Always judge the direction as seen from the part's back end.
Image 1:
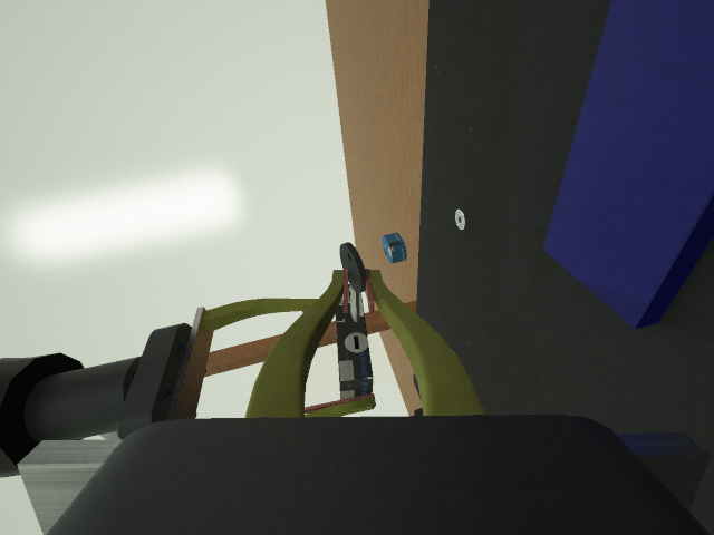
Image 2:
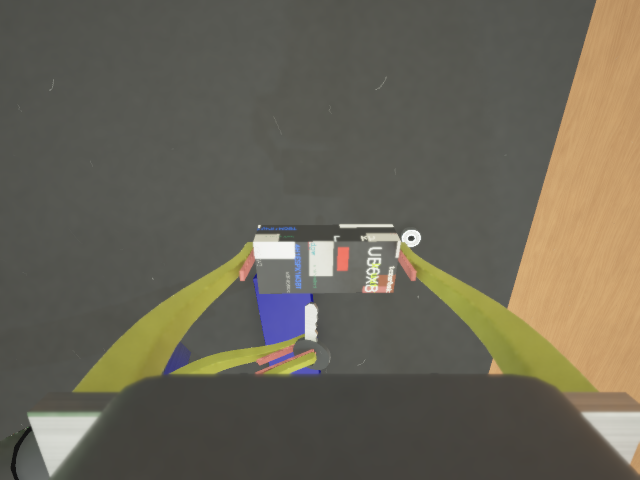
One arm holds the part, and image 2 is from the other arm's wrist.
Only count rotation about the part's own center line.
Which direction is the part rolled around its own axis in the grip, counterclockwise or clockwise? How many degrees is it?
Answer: counterclockwise, 25°
